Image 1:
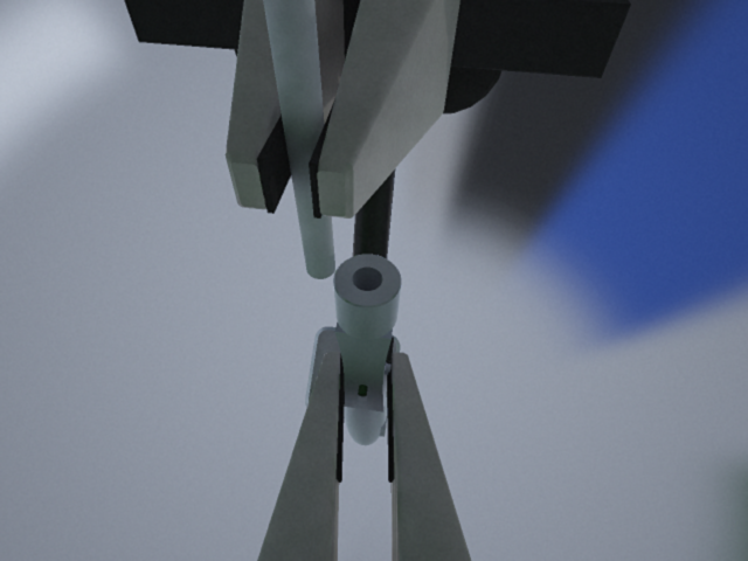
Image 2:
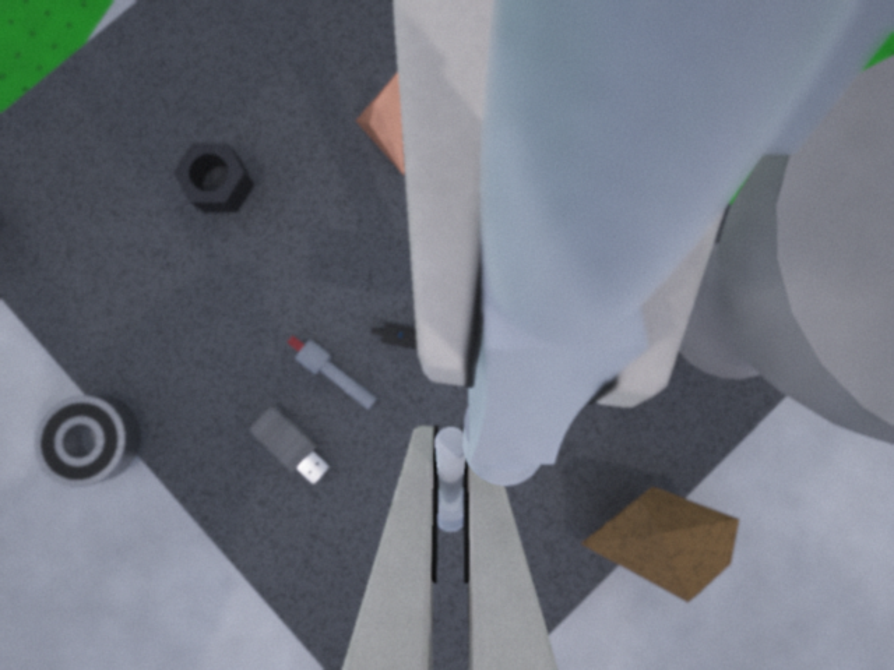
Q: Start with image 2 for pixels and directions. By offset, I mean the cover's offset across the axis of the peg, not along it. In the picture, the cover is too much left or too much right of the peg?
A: Too much right

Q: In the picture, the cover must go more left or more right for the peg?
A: More left

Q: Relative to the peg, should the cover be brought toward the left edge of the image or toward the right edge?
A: It should be brought toward the left edge.

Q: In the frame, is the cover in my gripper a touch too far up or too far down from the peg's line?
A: down
